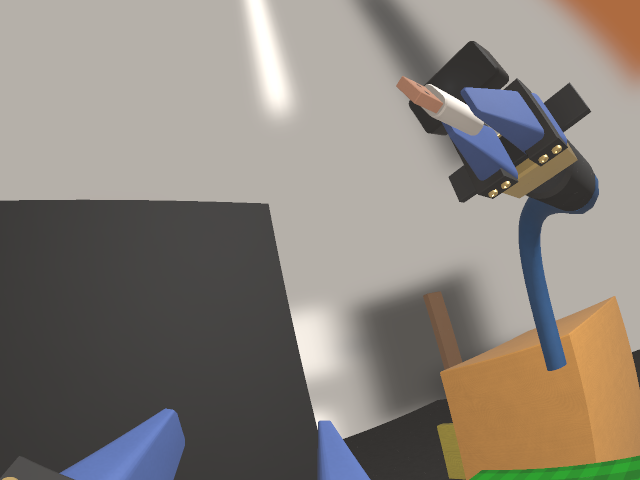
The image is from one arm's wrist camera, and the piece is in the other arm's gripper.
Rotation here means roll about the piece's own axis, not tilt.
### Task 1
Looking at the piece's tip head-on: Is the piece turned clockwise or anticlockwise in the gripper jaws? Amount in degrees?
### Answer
14° anticlockwise
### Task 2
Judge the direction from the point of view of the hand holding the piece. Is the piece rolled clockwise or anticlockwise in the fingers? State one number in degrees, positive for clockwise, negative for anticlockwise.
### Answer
14
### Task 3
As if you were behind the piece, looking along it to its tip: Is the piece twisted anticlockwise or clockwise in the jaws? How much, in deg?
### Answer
14° clockwise
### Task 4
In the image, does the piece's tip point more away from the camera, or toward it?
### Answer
toward
